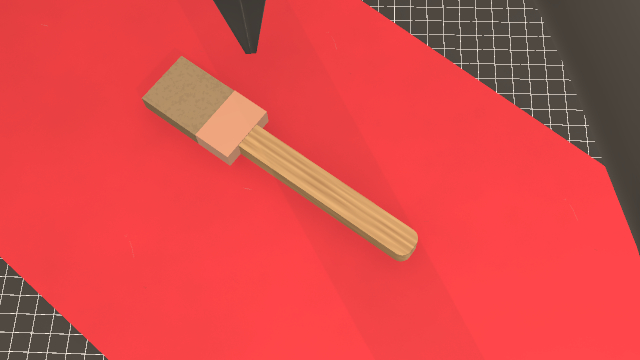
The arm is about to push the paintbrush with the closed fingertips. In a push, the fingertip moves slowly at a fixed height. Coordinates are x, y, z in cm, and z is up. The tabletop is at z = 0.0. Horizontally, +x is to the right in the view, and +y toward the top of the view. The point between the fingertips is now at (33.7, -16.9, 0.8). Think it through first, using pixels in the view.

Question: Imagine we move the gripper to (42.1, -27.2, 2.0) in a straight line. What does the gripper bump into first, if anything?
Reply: Path of the gripper's tip: (251, 49) to (384, 185)
Height above the table: 0.8 cm to 2.0 cm
Nothing is in the way.
Answer: Nothing
